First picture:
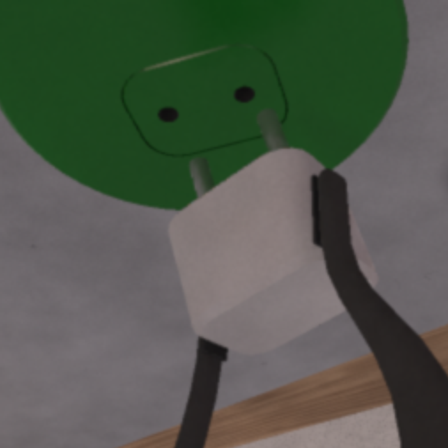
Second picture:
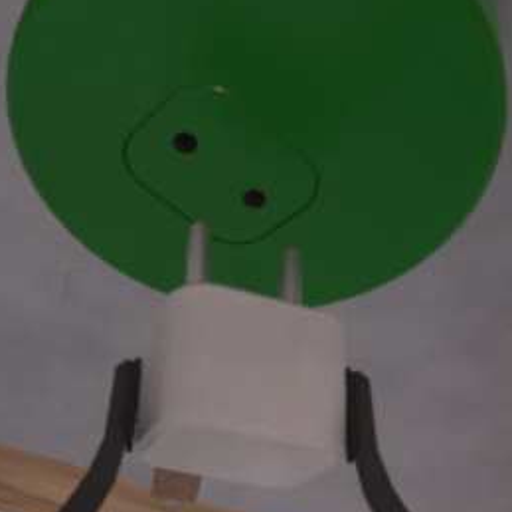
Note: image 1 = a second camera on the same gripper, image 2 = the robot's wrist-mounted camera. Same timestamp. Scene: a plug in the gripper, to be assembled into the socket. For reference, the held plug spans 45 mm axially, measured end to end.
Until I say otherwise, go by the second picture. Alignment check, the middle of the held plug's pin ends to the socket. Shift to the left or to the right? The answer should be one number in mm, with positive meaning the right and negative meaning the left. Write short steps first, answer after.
Tip at [246, 239], socket at [220, 171]
Gap along the axis ≈ 16.1 mm
Pushed straight in, it lands at [254, 182]
Its miss has a component of 34.7 px to the right
Scale that way ≈ 4.96 px/mm
Offset = 34.7 / 4.96 = 7.0 mm
=> -7.0

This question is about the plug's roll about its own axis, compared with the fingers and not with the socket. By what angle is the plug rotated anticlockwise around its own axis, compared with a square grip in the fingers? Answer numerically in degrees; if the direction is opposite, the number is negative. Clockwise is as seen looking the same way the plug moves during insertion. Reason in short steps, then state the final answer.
Across its tip, its midline runs from [190, 224] to [300, 254]
Square in the fingers, that would run from [186, 237] to [307, 242]
So it's rolled about 21° clockwise
=> -21

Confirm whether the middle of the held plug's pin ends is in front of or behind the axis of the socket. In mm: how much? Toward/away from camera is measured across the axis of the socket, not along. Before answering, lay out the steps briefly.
The second picture: tip at [246, 239], socket at [220, 171]
The first picture: tip at [231, 138], socket at [205, 104]
Let g be the gap along the axis, d the offset away from the second picture's camera, and s the offset to the right in the second picture
s ≈ 7.0 mm
In the second picture it looks 11.4 mm out along the axis: 0.65 g + 0.76 d - 0.02 s = 11.4
In the first picture it looks 5.3 mm across the axis (right is positive): 0.81 d + 0.59 s = 5.3
Solving: g = 16.1 mm, d = 1.4 mm
=> 1.4 mm behind

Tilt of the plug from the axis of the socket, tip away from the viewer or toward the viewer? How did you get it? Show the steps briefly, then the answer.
If it were straight, the plug would be seen about 44° from end-on
It's seen about 55° from end-on
Its rear end leans 55 - 44 = 11° away from the viewer, so its tip points toward the viewer
=> Toward

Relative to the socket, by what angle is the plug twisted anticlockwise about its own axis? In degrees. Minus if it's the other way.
19

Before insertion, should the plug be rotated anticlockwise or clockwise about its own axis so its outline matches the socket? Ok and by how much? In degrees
19 deg clockwise

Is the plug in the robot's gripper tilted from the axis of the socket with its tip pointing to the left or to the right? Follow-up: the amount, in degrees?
5 deg left

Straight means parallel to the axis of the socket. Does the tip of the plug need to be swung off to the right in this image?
Yes.

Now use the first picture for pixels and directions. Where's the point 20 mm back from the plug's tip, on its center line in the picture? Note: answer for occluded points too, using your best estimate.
[254, 209]

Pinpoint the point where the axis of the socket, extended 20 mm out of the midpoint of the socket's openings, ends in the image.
[207, 167]

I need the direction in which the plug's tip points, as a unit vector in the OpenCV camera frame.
[-0.24, -0.83, 0.50]

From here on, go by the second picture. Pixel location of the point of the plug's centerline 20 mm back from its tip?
[243, 332]

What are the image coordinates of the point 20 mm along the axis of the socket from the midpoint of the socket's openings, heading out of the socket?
[208, 243]

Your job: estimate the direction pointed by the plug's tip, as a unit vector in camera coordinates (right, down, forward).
[0.06, -0.93, 0.37]

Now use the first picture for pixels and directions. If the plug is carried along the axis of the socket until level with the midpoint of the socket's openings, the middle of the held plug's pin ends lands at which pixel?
[228, 88]

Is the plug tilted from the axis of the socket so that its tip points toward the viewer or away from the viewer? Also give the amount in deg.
3 deg toward

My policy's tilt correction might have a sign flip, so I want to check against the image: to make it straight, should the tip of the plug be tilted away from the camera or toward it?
The tip should be tilted away from the camera.
